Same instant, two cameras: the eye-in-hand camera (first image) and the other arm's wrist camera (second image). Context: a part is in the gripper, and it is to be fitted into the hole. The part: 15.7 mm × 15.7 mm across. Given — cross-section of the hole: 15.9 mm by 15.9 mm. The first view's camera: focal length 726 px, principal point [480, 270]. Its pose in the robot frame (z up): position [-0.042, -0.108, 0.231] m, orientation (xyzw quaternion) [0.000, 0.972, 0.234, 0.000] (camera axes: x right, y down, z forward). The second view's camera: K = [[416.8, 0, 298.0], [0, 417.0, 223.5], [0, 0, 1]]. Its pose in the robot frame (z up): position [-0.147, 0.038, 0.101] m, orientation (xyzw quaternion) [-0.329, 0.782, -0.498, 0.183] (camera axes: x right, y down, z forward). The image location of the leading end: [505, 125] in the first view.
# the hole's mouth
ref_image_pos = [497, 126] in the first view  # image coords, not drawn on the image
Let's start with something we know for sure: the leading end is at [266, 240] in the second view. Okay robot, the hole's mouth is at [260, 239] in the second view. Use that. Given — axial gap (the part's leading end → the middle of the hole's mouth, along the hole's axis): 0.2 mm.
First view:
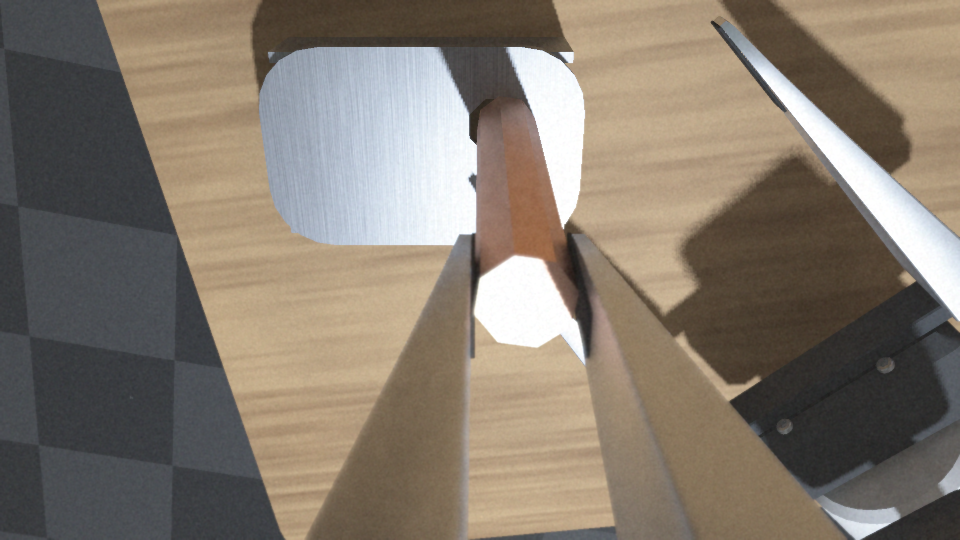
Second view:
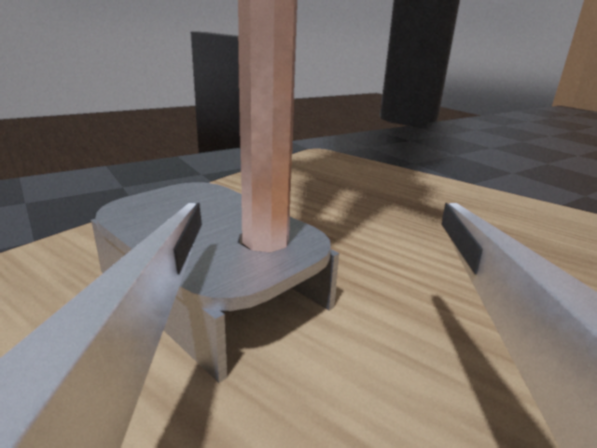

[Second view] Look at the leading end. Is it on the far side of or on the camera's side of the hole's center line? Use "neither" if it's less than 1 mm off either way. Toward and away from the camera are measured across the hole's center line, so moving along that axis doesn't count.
Camera's side
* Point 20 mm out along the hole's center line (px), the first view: [498, 148]
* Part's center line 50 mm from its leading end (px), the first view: [513, 187]
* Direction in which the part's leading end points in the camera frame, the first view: [0.00, -0.45, 0.89]
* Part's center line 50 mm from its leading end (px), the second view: [267, 96]
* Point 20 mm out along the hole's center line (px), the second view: [260, 187]
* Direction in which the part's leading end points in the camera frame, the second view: [-0.04, 0.90, 0.44]
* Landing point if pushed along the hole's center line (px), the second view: [266, 240]
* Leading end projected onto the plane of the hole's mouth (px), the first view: [505, 124]
